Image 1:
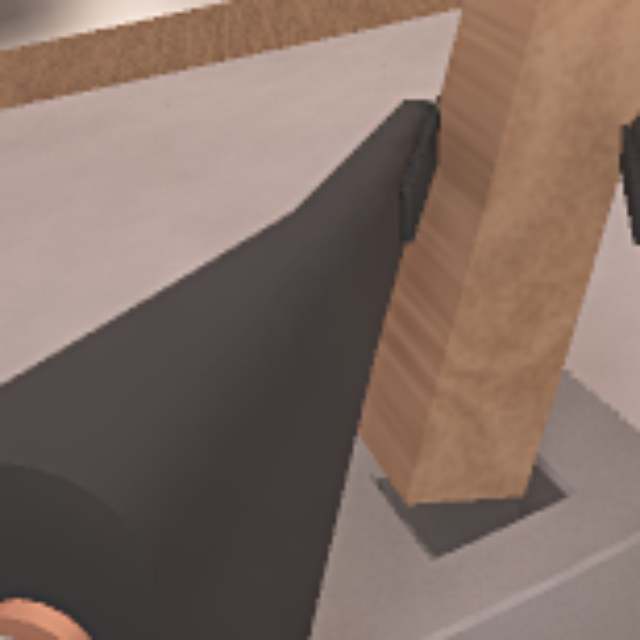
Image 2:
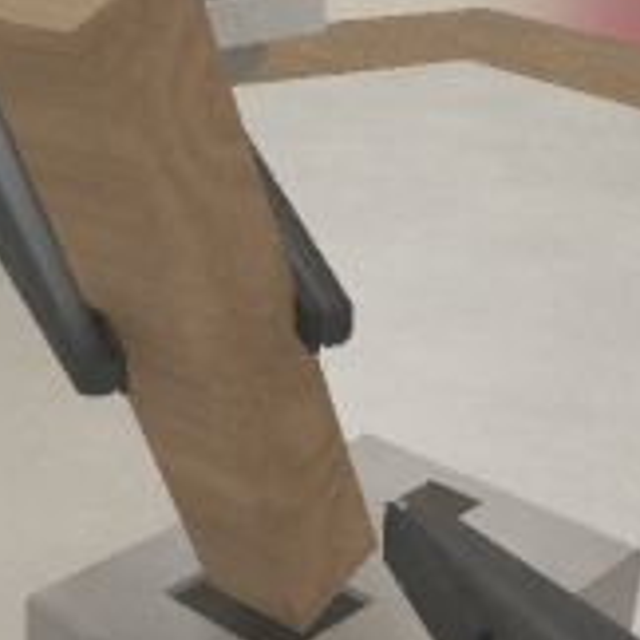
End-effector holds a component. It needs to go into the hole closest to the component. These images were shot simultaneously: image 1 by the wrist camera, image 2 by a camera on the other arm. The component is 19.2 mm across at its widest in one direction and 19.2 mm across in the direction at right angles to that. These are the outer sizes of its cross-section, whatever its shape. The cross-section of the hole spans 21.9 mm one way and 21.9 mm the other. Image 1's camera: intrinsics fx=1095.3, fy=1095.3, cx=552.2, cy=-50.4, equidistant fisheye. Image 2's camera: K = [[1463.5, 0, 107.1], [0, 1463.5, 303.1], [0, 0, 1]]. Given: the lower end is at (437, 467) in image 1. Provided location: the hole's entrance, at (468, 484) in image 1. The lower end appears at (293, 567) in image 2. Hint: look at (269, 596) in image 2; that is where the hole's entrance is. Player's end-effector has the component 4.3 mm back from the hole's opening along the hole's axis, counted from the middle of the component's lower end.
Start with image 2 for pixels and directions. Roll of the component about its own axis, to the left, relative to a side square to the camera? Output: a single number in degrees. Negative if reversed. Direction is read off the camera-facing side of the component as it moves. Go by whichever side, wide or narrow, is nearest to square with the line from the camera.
-35
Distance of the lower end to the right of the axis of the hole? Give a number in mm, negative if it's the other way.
3.4
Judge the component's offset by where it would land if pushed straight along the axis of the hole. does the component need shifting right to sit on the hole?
no
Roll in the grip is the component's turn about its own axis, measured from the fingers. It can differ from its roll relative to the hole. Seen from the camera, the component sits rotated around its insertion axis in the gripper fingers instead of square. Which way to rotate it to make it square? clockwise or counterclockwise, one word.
clockwise
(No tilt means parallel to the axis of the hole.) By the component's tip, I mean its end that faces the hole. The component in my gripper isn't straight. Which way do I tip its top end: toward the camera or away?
Away from the camera.
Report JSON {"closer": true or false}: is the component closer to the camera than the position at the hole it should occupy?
{"closer": false}
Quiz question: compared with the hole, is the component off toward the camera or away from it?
Away from it
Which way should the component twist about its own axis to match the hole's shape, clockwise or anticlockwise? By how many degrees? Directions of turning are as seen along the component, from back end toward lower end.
0°
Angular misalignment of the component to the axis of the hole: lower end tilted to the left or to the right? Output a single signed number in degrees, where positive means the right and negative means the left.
17
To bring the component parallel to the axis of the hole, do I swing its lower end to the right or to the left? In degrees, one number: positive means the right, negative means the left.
-17
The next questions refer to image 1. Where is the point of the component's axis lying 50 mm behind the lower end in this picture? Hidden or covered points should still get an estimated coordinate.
(521, 159)
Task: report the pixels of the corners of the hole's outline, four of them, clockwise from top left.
(376, 474), (498, 422), (567, 492), (434, 554)
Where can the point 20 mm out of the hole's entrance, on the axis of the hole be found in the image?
(442, 382)
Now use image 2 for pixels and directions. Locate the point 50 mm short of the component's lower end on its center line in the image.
(204, 332)
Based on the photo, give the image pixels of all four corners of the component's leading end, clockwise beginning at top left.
(285, 508), (373, 549), (303, 632), (215, 585)
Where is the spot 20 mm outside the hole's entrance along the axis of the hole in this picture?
(278, 482)
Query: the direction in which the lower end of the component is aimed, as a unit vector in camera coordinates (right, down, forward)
[0.32, 0.74, 0.59]
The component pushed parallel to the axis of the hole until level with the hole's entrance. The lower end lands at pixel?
(291, 591)
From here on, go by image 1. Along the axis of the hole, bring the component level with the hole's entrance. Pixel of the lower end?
(443, 488)
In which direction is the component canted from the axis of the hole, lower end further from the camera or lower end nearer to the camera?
nearer
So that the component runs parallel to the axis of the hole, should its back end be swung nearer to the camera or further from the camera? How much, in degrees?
nearer, 6°
